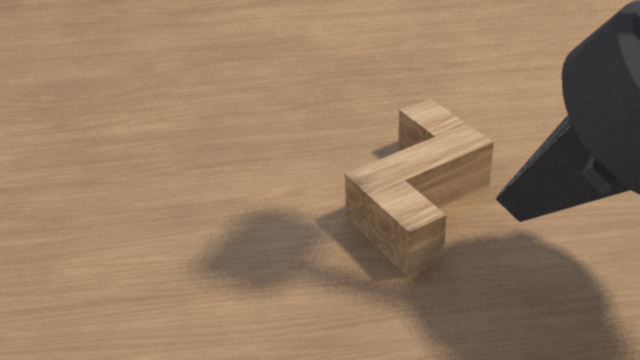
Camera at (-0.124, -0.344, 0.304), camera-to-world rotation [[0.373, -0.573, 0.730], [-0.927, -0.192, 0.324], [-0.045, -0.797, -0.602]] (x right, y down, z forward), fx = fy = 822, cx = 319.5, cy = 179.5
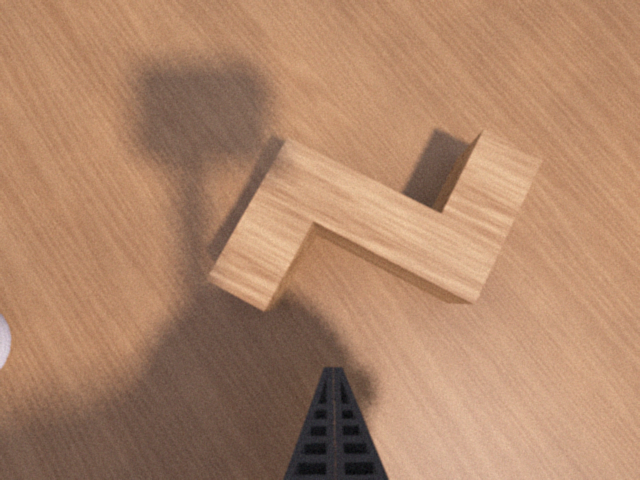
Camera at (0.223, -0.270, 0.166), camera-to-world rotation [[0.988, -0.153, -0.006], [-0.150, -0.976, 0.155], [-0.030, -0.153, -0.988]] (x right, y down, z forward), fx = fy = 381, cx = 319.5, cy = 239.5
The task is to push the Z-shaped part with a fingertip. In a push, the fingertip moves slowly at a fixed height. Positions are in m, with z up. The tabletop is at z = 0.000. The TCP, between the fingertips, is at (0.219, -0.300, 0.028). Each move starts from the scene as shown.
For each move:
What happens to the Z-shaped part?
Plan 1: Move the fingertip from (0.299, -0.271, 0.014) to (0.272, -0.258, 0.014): It slides along with almost no turn.
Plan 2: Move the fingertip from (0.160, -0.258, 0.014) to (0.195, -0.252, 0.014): It slides along with almost no turn.
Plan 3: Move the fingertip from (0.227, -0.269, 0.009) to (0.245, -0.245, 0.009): It slides along with almost no turn.
